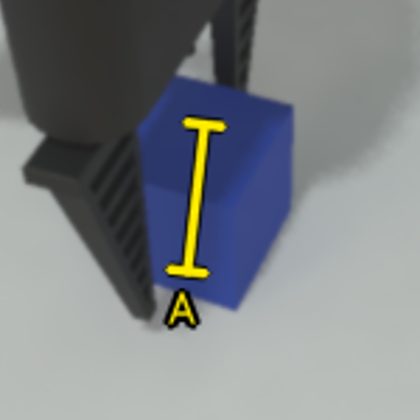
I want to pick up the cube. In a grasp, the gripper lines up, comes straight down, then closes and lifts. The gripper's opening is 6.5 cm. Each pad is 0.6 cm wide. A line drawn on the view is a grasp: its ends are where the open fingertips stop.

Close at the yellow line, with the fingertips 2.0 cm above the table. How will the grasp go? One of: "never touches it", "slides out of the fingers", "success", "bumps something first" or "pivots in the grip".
success
